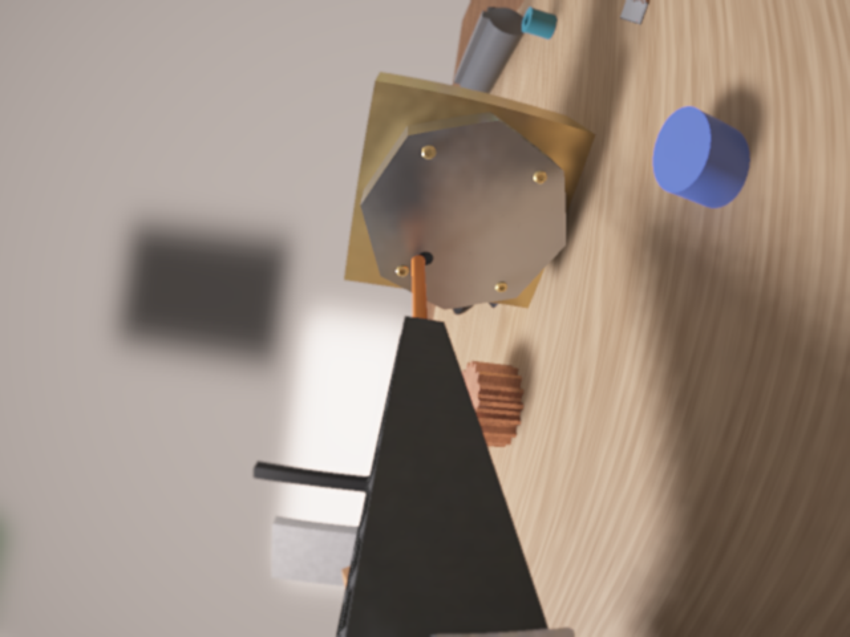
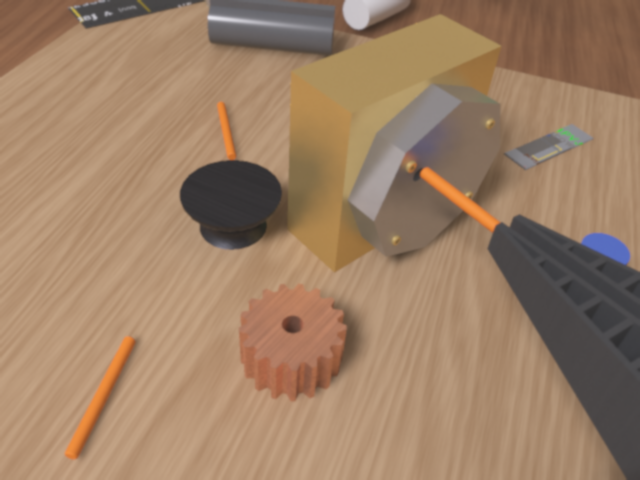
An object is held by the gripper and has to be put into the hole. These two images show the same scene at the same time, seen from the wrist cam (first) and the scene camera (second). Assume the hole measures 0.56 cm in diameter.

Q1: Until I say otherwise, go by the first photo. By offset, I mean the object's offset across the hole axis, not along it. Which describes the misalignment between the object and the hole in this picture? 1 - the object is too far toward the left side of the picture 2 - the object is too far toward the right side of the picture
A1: 1

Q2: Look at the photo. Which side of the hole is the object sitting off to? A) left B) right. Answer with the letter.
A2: A

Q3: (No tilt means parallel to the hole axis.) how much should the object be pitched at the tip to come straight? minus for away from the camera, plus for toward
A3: -3°

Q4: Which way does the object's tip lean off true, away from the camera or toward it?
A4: Toward

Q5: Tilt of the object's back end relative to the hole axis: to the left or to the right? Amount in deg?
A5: Left, 1°

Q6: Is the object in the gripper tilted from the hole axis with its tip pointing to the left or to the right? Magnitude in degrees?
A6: Right, 1°
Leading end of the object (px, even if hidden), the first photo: (418, 260)
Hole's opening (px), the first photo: (425, 258)
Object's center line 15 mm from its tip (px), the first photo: (419, 286)
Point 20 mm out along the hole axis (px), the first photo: (428, 291)
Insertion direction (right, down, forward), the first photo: [-0.04, -0.62, 0.78]
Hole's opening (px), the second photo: (418, 174)
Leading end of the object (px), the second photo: (424, 171)
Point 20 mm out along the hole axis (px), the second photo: (461, 205)
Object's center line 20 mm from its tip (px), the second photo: (465, 203)
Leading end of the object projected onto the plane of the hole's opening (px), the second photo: (419, 169)
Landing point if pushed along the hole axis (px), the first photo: (418, 257)
